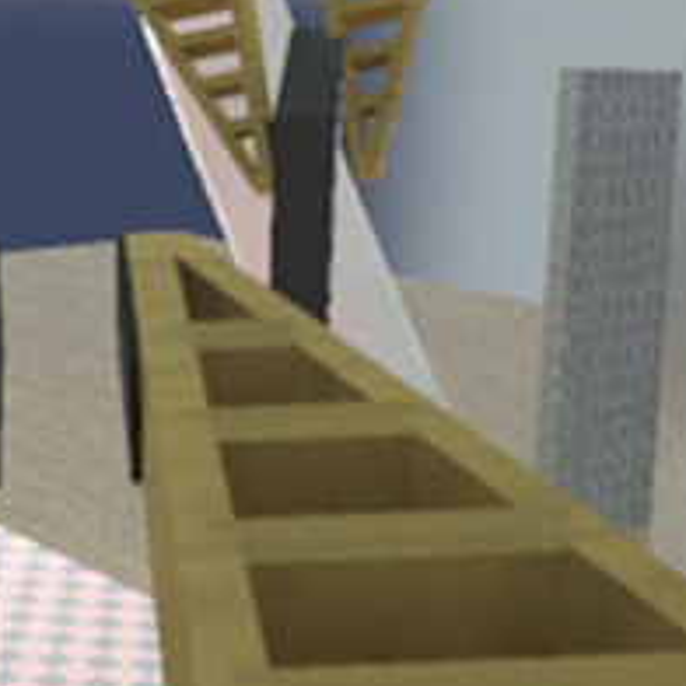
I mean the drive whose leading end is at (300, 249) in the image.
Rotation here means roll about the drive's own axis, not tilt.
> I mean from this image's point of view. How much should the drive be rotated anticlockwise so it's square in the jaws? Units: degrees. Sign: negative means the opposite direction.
14
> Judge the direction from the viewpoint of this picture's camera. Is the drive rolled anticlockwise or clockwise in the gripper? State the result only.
clockwise
